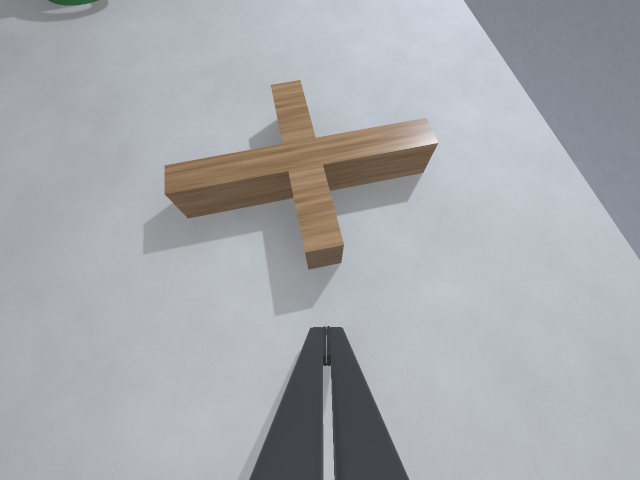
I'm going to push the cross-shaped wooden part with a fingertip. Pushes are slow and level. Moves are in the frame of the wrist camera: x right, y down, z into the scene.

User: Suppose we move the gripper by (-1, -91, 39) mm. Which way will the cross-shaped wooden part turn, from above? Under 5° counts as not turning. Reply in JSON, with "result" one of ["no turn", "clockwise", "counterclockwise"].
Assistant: {"result": "counterclockwise"}
